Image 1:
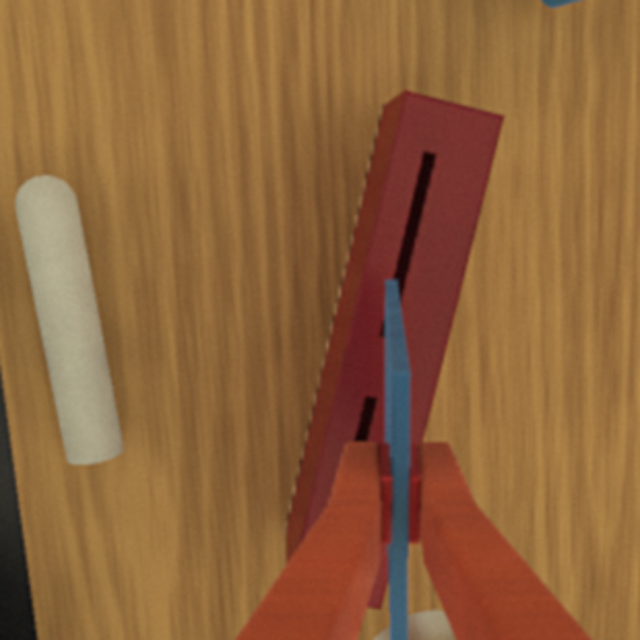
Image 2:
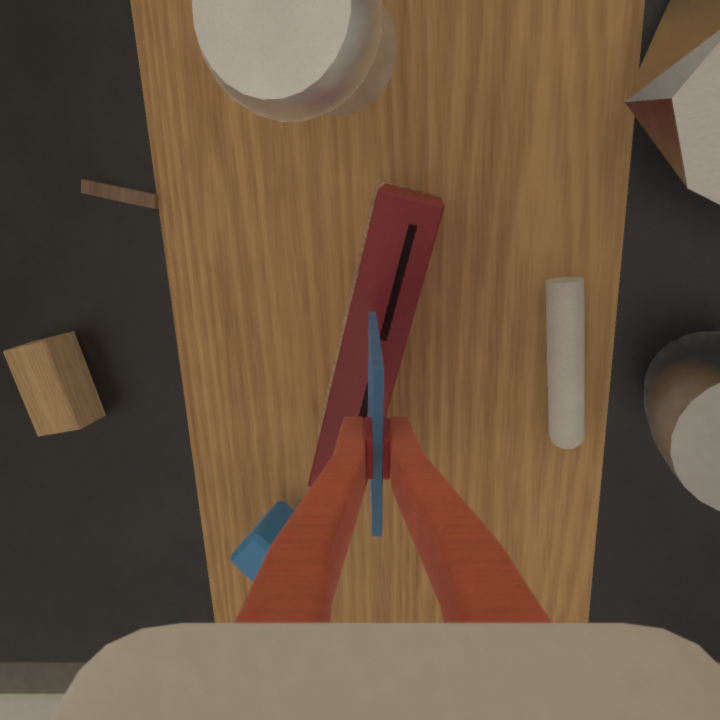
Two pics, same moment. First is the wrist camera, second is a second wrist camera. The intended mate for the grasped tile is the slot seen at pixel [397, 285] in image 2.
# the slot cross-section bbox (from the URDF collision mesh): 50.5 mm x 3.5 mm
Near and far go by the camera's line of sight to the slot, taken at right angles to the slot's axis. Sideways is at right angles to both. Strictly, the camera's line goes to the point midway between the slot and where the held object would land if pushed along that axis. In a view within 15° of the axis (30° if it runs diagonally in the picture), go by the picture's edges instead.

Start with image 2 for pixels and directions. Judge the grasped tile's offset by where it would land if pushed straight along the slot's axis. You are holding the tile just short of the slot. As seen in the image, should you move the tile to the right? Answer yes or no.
Yes
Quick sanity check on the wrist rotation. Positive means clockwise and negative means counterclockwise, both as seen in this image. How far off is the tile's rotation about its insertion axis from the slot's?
-14°
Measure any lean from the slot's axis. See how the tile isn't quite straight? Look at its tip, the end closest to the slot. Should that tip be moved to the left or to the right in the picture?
Right
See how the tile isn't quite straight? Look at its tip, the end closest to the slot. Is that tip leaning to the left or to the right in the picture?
Left
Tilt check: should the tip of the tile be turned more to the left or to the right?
right
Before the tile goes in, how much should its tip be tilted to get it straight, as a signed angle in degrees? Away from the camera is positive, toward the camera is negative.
-6°
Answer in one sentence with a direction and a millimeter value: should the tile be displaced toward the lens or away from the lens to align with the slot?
It should be displaced 34.6 mm toward the lens.
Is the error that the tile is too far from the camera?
Yes
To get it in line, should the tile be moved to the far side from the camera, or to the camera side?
To the camera side, 34.6 mm.
